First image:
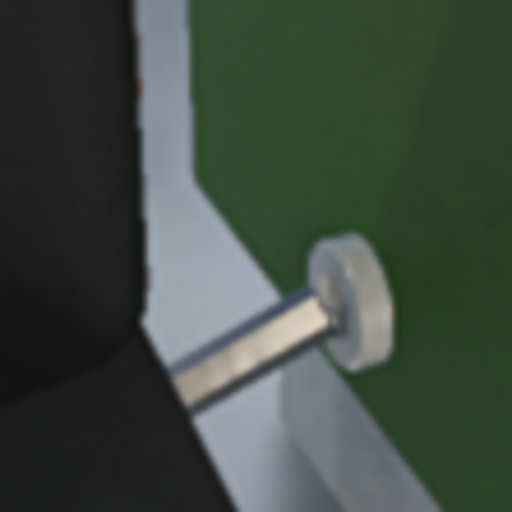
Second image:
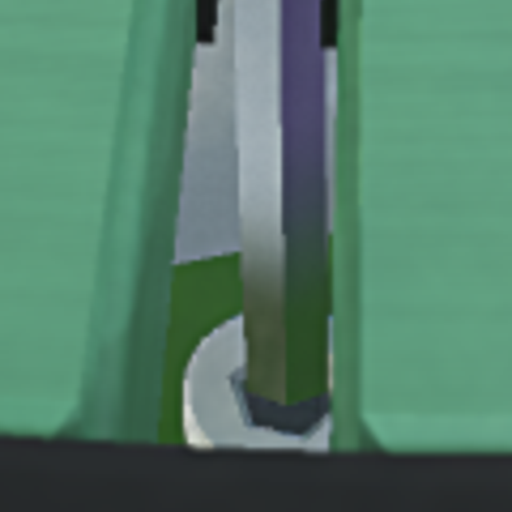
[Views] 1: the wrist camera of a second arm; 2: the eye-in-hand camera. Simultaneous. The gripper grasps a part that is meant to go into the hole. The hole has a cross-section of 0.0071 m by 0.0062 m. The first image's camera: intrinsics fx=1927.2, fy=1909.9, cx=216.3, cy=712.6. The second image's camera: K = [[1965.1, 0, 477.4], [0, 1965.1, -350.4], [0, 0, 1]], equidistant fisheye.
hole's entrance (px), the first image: [333, 306]
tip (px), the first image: [323, 309]
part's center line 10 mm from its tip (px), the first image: [246, 353]
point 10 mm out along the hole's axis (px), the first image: [252, 328]
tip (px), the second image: [288, 382]
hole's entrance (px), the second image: [288, 390]
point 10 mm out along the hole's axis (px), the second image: [292, 316]
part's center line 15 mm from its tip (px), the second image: [284, 203]
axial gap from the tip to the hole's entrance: 1 mm
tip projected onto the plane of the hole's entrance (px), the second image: [287, 390]
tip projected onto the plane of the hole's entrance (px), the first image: [334, 306]

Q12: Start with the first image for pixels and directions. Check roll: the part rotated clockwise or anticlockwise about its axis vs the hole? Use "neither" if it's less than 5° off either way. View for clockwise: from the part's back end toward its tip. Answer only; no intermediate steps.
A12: clockwise

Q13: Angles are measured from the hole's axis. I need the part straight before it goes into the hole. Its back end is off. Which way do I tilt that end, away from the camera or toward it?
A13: Toward the camera.

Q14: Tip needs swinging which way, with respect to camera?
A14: Away from the camera.
